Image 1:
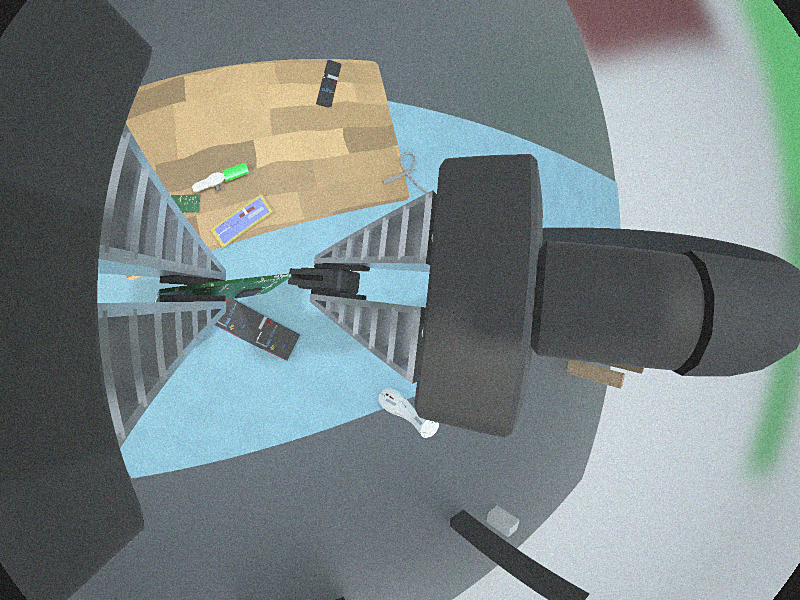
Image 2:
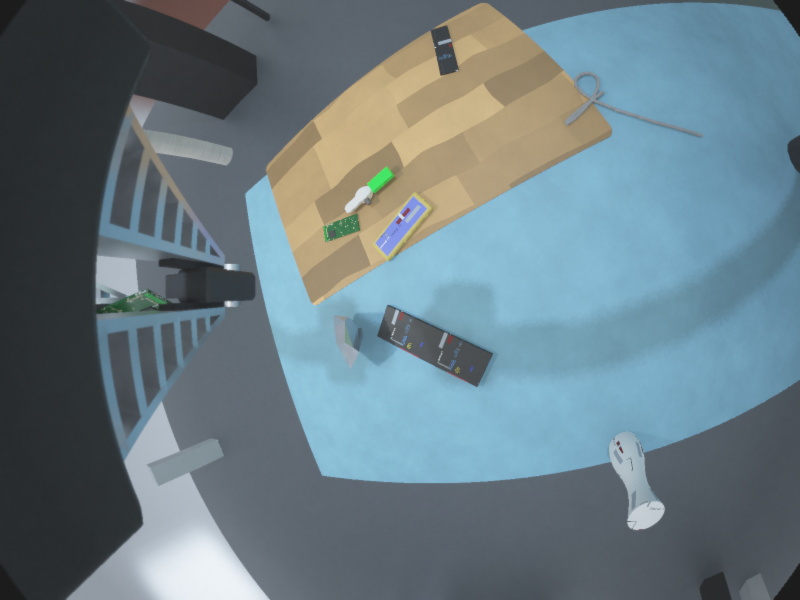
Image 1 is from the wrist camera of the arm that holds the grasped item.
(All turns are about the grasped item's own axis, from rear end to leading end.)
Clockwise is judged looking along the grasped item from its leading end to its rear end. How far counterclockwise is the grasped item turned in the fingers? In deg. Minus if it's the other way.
-16.7
